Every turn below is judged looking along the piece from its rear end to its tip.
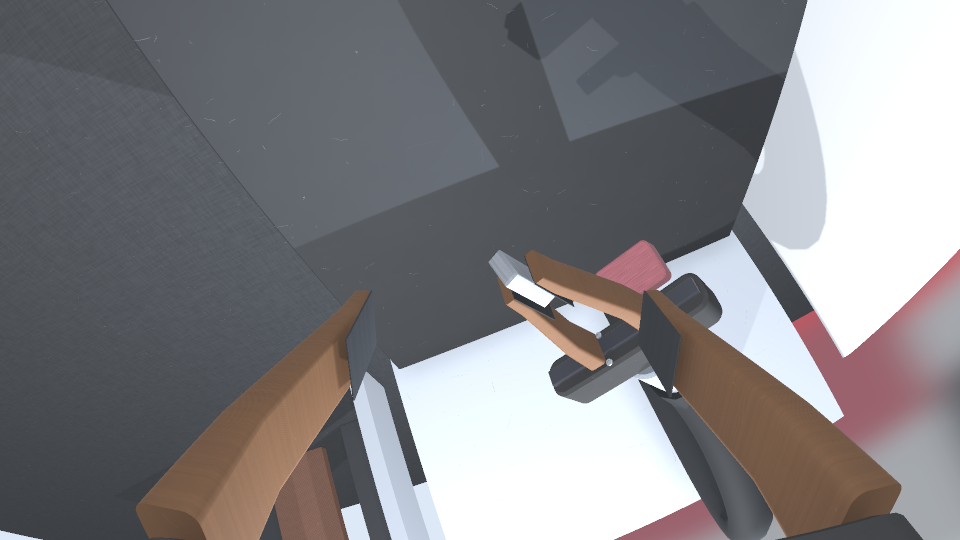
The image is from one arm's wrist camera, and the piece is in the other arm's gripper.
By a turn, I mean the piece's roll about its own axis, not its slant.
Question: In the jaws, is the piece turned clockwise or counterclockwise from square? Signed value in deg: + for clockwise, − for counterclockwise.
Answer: 15.1

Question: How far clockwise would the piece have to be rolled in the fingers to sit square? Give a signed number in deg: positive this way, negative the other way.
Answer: -15.1
